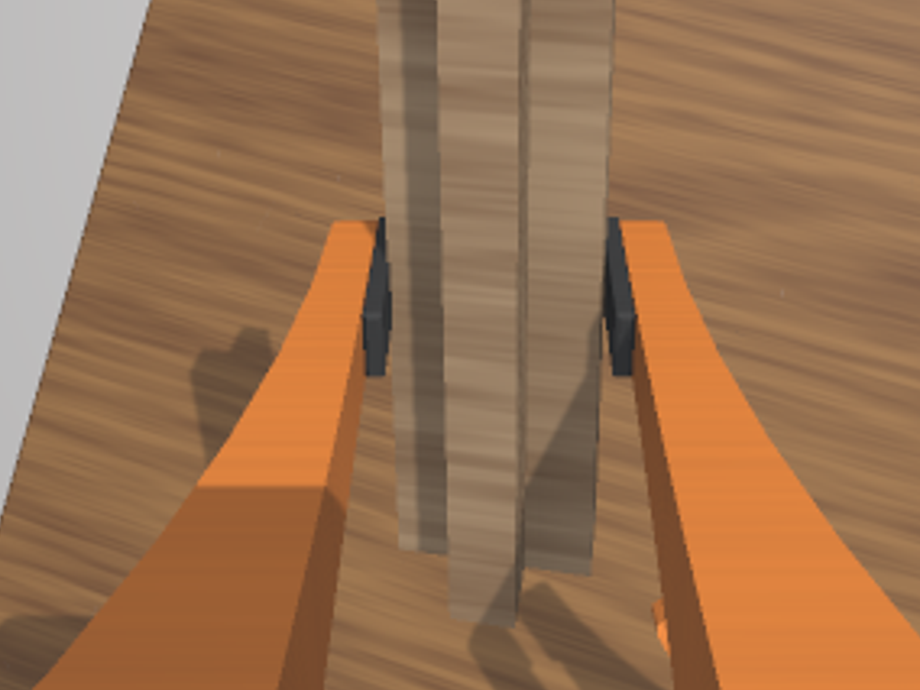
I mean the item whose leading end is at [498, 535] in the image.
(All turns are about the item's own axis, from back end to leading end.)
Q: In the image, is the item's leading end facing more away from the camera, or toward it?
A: Away

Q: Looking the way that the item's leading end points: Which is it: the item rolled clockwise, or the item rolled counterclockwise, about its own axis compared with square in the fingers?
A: Clockwise

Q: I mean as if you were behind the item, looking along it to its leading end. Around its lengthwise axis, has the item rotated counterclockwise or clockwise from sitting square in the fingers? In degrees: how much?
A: Clockwise, 9°

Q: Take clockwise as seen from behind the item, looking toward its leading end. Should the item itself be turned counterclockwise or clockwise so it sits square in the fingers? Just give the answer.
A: Counterclockwise
